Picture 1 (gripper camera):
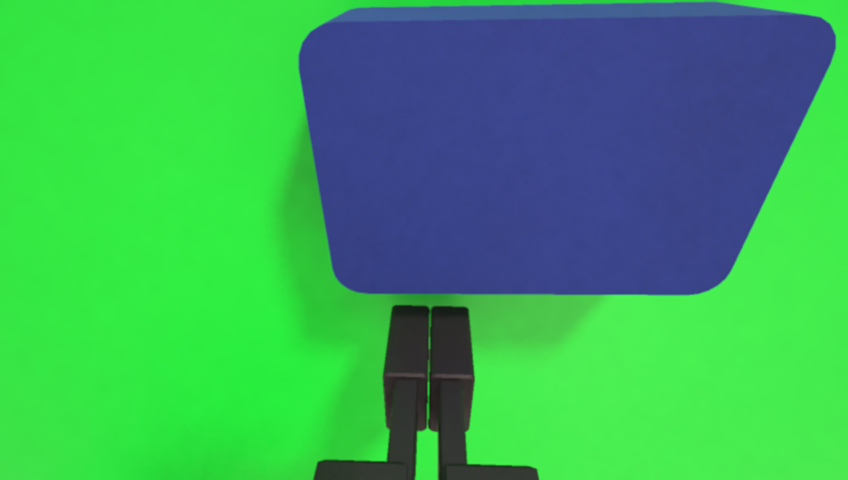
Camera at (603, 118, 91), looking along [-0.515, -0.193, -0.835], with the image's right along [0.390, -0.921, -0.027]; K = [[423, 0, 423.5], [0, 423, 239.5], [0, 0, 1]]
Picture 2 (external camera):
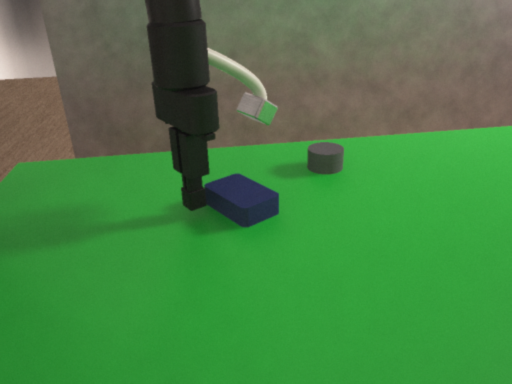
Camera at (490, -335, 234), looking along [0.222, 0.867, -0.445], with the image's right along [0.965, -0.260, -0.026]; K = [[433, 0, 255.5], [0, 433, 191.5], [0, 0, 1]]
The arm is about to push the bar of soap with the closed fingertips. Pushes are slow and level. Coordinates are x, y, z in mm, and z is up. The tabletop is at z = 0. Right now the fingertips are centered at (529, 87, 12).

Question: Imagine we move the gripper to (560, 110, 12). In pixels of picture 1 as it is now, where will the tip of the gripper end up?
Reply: (389, 204)

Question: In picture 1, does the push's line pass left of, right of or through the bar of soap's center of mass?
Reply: Left of it

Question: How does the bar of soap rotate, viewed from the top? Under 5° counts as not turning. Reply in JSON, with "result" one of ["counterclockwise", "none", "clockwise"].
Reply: {"result": "clockwise"}
